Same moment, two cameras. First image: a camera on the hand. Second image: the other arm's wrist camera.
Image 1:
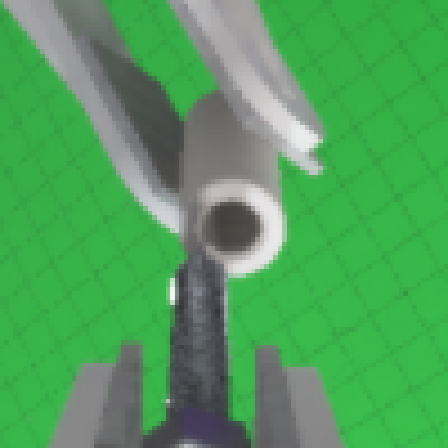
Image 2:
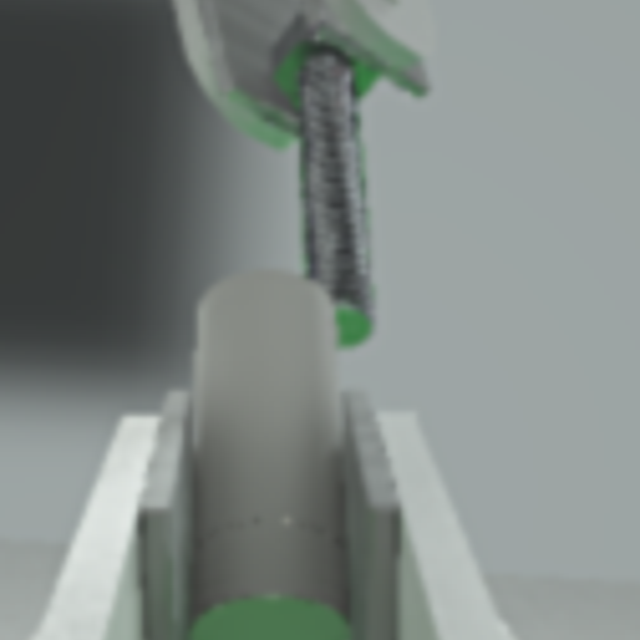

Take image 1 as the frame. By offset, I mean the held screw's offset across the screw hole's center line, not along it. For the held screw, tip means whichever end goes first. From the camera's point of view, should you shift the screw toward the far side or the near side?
The near side
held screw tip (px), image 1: x=201, y=278
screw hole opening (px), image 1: x=231, y=230
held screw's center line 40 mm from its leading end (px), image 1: x=198, y=436
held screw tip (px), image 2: x=340, y=328
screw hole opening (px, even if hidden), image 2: x=266, y=313
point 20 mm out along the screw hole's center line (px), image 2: x=265, y=187
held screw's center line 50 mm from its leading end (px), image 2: x=325, y=49
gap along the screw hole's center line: 0.2 mm
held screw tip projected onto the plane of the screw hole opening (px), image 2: x=340, y=329
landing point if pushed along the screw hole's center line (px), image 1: x=201, y=277
